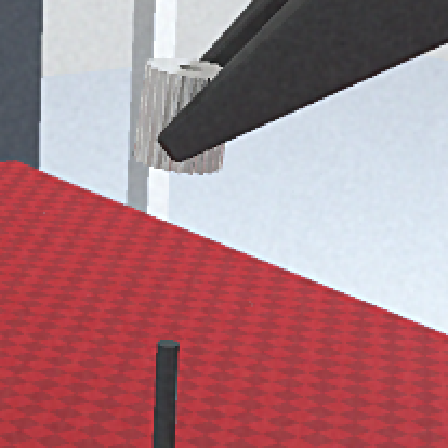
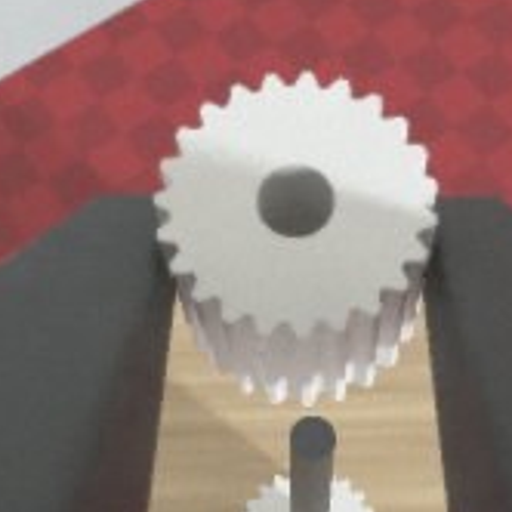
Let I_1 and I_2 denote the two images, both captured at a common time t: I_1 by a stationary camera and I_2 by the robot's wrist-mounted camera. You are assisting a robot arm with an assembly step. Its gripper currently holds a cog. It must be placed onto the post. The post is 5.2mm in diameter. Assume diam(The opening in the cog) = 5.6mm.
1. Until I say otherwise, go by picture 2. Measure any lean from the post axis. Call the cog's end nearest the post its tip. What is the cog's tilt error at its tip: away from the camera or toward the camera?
The tip is off by 6° away from the camera.

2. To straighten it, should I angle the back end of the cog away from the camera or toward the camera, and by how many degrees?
Away from the camera, 6 degrees

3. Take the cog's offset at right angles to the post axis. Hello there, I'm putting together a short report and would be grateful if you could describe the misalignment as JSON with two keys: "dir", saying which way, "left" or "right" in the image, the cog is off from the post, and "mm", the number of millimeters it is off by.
{"dir": "left", "mm": 1.5}

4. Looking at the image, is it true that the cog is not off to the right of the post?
Yes
